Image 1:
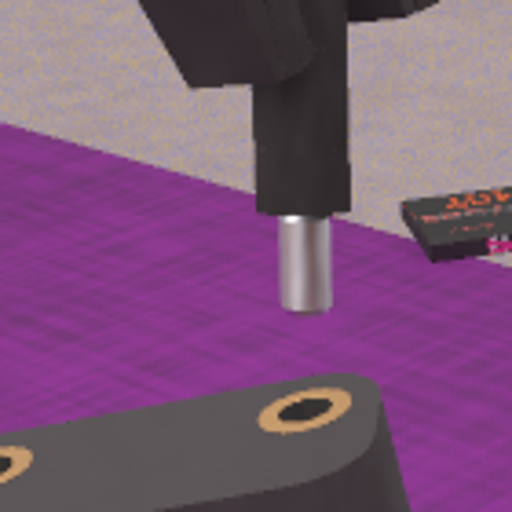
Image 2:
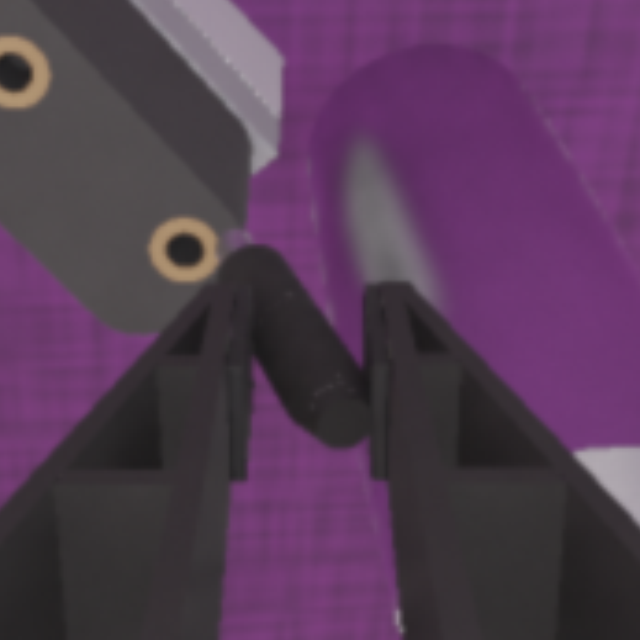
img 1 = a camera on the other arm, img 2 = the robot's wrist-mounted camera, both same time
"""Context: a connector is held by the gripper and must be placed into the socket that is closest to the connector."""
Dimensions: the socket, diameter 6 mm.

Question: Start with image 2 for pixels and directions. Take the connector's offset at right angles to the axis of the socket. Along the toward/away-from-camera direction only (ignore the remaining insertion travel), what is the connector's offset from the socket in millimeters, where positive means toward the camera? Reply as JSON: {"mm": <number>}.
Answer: {"mm": 5}
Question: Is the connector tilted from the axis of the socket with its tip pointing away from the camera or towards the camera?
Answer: away
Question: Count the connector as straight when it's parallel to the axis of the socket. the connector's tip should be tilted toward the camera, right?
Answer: yes
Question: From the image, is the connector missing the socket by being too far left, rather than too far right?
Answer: No
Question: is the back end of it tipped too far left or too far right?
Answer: right
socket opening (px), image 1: (304, 410)
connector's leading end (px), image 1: (306, 313)
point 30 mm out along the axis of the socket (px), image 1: (229, 140)
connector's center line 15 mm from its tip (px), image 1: (302, 172)
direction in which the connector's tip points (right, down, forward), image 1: [0.00, 0.96, 0.28]
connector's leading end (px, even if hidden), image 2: (231, 245)
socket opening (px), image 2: (185, 250)
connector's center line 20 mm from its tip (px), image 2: (271, 308)
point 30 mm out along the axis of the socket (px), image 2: (167, 350)
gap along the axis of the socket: 7 mm
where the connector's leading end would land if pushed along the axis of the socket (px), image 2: (233, 223)
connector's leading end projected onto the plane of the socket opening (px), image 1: (323, 376)
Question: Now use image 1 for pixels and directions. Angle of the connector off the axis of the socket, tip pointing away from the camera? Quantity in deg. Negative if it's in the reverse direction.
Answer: -11
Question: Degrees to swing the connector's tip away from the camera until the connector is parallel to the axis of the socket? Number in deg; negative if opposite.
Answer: 11
